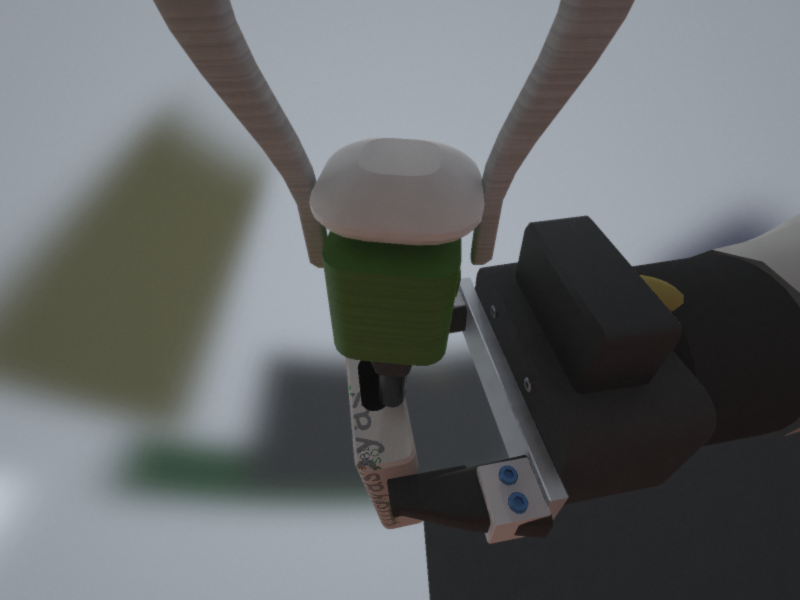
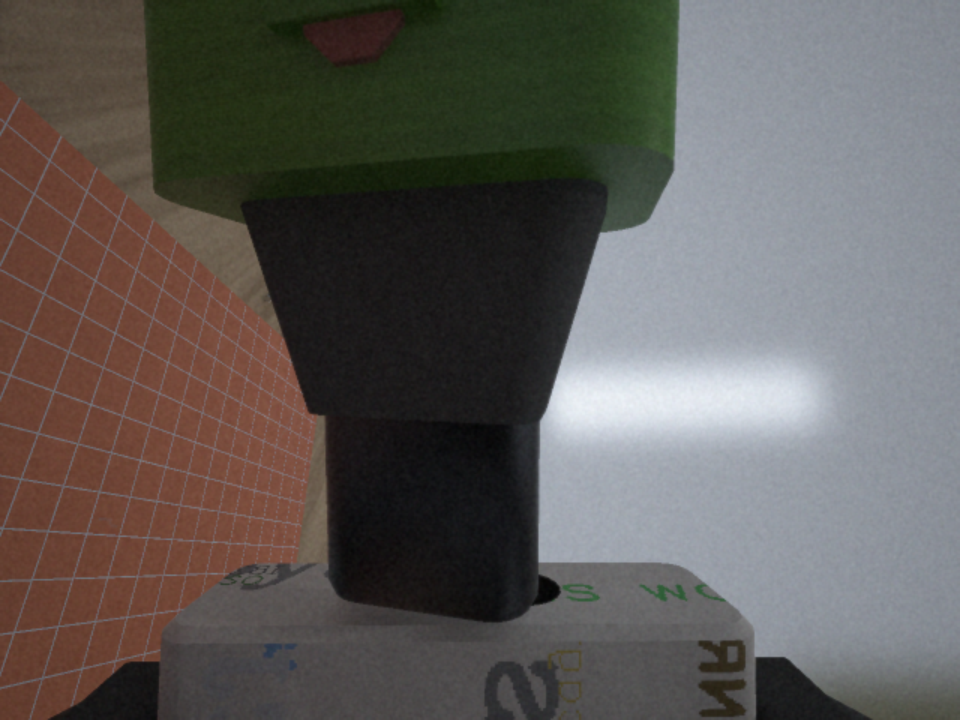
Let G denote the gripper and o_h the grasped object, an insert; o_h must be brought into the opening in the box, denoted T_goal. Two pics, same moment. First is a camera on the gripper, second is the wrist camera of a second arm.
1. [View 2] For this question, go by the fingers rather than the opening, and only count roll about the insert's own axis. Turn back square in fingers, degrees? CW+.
-6°

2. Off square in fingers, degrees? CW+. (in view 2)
+6°

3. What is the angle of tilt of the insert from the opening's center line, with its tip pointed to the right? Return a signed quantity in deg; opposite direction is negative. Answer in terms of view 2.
1

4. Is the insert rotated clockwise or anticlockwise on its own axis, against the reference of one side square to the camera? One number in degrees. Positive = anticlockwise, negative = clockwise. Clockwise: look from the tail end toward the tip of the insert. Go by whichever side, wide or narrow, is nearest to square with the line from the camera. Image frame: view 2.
-20

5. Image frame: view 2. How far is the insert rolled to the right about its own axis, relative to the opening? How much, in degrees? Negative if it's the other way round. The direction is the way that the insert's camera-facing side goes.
-15

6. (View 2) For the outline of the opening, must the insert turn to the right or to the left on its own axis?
right

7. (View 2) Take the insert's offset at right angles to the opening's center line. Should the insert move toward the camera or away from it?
away

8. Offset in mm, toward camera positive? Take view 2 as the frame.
7.5 mm

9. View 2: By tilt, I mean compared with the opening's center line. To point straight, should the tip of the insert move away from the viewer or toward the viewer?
toward

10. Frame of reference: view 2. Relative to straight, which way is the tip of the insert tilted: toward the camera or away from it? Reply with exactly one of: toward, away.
away

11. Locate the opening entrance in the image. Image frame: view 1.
(373, 381)

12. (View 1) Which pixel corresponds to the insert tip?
(394, 380)

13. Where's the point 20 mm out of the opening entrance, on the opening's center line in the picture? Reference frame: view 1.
(363, 347)

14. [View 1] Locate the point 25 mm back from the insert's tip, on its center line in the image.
(395, 333)

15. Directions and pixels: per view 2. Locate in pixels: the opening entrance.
(462, 587)

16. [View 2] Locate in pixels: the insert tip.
(431, 589)

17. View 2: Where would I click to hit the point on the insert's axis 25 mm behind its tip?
(429, 353)

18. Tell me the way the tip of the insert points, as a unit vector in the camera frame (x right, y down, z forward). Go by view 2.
[0.00, 1.00, 0.08]

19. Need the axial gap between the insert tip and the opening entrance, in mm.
3.0

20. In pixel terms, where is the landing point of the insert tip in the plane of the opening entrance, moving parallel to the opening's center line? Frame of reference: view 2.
(430, 617)

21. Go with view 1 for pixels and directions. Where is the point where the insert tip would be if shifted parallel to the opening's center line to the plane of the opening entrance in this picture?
(395, 385)
